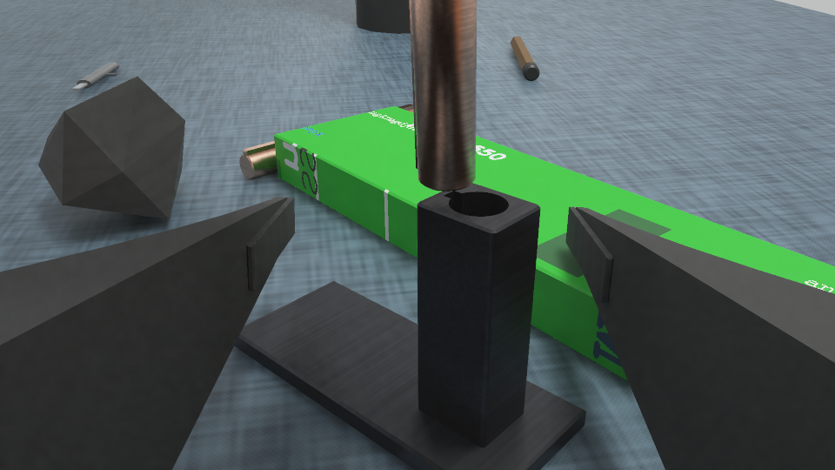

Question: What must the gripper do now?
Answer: Swing the held component's top 3 degrees to the far side, pivoting on its tip. Twist it 5 degrees counterclockwise, as seen from its top. Move the held component 5.3 mm right and 1.5 mm to the near side. Then push it straight in.
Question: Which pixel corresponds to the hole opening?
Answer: [478, 203]
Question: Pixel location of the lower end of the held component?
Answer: [446, 179]
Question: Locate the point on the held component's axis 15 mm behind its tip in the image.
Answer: [445, 90]
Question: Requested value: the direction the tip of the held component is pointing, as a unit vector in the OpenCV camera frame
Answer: [0.03, 0.86, 0.51]
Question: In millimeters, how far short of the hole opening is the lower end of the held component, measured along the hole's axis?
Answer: 3.5 mm
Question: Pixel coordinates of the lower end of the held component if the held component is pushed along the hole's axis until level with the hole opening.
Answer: [446, 199]
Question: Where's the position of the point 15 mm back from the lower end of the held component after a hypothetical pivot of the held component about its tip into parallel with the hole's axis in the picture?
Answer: [448, 88]
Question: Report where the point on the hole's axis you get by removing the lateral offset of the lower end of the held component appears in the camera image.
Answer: [479, 184]
